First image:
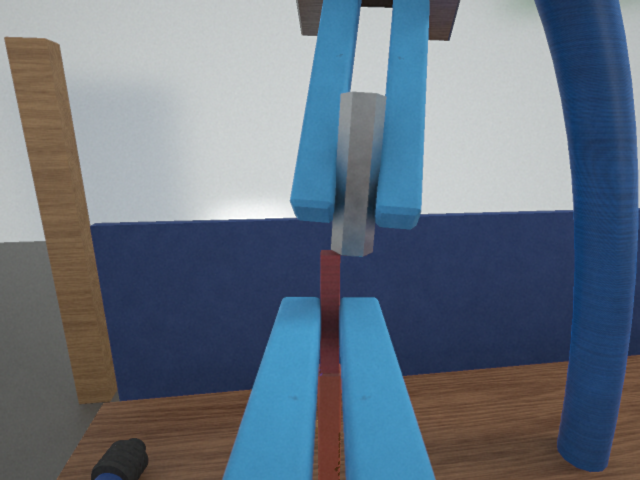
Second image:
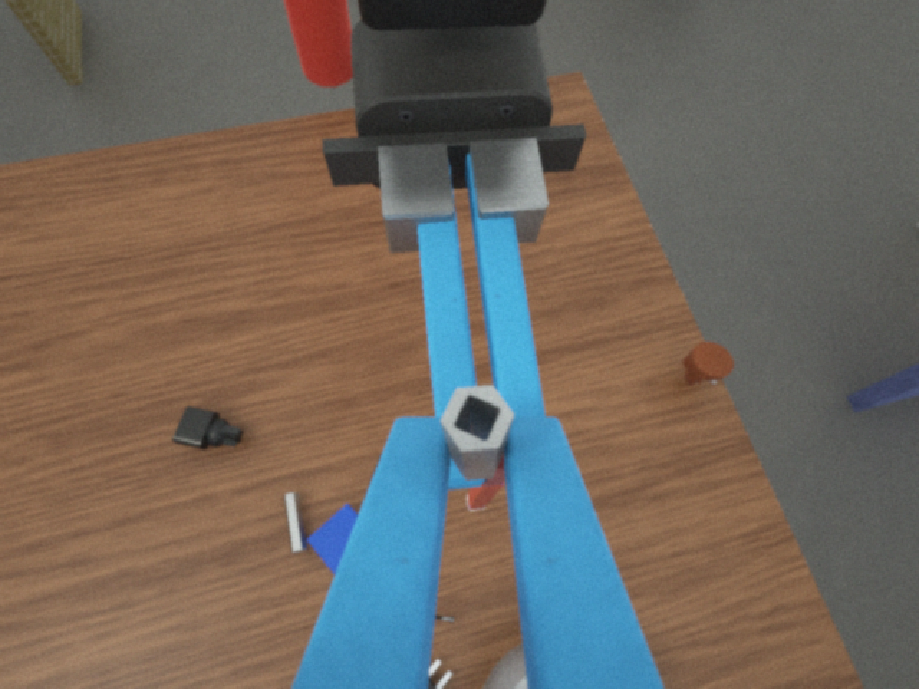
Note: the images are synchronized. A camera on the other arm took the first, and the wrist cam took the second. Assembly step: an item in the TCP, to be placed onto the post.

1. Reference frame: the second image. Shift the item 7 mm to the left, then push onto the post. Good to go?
No. That move goes the wrong way. Swing the item's tail end 3° to the right, pivoting on its leading end. Twist it 32° anticlockwise, as seen from its tail end. Move the item 7 mm to the right. Then slide it straight on.
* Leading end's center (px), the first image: (351, 251)
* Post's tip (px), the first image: (330, 252)
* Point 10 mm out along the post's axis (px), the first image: (330, 222)
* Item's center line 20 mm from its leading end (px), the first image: (356, 189)
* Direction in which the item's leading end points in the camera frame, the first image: [-0.06, 0.97, 0.23]
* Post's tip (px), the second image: (503, 456)
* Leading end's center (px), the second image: (477, 457)
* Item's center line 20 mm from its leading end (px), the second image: (477, 443)
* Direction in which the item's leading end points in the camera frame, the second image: [0.00, 0.34, 0.94]
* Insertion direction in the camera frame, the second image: [-0.06, 0.35, 0.94]
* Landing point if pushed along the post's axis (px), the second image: (477, 457)
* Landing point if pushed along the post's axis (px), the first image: (351, 253)

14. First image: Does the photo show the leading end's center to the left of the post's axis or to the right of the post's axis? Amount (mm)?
7 mm right

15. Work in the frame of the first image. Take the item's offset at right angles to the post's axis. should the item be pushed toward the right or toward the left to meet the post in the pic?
toward the left
